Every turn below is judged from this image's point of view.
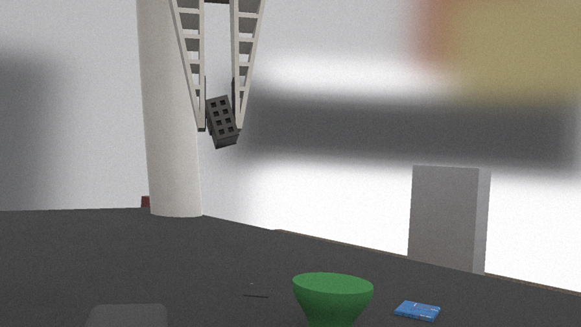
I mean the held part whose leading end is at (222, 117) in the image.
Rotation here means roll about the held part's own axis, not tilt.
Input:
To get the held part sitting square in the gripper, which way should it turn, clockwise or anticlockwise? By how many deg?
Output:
15° clockwise
